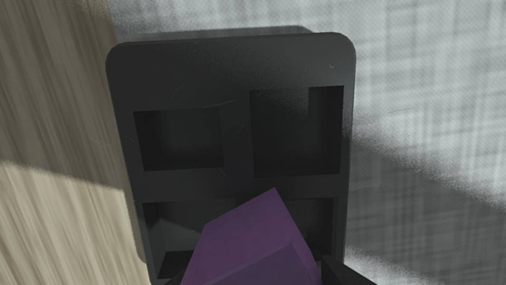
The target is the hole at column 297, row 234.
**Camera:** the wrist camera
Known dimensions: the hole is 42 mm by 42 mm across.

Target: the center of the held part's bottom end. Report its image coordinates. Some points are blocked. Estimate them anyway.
(258, 237)
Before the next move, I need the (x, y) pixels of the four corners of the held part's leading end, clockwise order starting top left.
(207, 223), (273, 188), (308, 250), (244, 282)
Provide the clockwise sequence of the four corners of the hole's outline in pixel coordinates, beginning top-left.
(259, 204), (334, 200), (332, 262), (262, 266)
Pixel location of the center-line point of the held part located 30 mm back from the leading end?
(260, 279)
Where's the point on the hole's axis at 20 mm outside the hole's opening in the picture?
(305, 260)
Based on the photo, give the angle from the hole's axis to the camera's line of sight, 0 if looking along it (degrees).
38°
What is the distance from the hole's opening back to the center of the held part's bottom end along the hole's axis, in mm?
10 mm
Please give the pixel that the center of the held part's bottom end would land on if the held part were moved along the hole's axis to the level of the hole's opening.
(258, 225)
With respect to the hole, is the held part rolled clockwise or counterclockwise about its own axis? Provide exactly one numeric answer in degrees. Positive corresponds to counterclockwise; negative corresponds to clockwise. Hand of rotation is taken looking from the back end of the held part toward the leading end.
26
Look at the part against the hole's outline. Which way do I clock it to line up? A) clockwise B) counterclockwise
A
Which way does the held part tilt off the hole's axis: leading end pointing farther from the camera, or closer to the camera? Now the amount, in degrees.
farther, 6°
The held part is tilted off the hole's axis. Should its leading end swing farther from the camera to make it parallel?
no
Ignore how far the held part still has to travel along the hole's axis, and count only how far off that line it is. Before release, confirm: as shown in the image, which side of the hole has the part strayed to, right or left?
Left
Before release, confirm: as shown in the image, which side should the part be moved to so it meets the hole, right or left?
Right
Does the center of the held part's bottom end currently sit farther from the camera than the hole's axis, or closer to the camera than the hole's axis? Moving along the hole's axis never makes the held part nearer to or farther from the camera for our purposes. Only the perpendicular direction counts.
closer
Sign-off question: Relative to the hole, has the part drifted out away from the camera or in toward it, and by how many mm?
In toward the camera, 10 mm
